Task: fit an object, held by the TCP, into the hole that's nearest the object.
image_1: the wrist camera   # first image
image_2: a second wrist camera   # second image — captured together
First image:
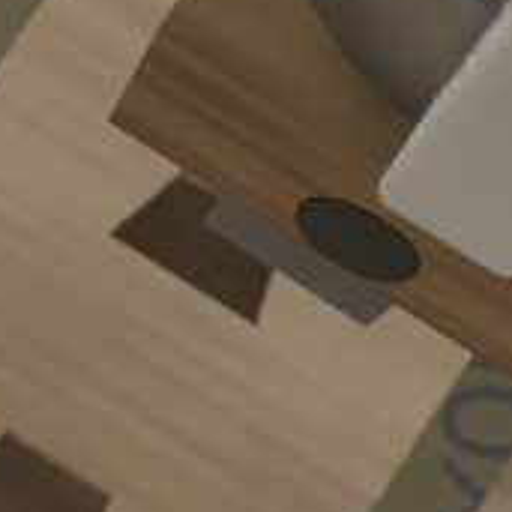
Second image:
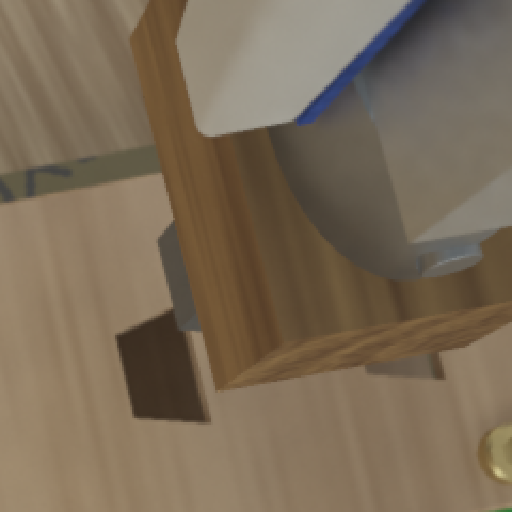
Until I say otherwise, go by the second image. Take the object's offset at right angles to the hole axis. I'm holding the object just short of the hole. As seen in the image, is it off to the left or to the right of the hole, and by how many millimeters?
To the right, 0.7 mm

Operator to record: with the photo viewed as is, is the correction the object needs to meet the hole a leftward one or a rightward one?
Leftward

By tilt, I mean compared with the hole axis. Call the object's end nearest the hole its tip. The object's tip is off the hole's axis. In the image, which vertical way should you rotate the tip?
Up

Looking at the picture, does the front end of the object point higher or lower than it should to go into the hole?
lower

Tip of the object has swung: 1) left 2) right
1

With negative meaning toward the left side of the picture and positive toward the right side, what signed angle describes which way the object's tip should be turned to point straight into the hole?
+2°

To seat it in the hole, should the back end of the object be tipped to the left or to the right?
left

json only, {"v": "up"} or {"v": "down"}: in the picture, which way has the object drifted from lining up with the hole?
{"v": "up"}

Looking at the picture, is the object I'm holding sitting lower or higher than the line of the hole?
higher
